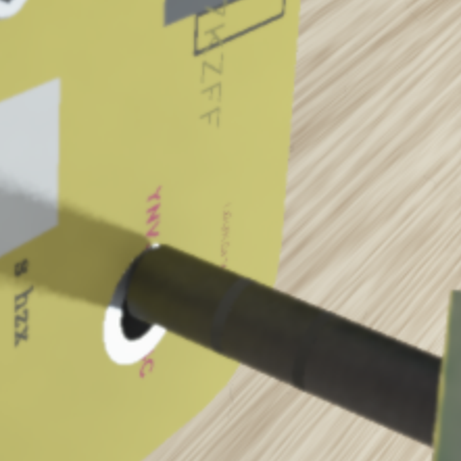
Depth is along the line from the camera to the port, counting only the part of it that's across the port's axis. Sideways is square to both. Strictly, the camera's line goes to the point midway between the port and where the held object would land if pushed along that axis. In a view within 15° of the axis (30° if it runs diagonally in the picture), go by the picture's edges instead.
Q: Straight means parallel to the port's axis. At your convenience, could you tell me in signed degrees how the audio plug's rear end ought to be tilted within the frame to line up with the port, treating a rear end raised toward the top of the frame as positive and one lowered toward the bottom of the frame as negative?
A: +2°
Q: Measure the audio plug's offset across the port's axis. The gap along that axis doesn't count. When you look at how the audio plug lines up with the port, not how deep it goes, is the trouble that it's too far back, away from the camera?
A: No
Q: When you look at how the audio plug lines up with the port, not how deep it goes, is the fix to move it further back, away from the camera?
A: Yes
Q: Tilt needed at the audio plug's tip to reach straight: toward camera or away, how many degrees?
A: Away, 2°
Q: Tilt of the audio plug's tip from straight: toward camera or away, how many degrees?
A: Toward, 2°
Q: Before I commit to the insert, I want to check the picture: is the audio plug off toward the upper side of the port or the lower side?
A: It's off toward the upper side in the picture.
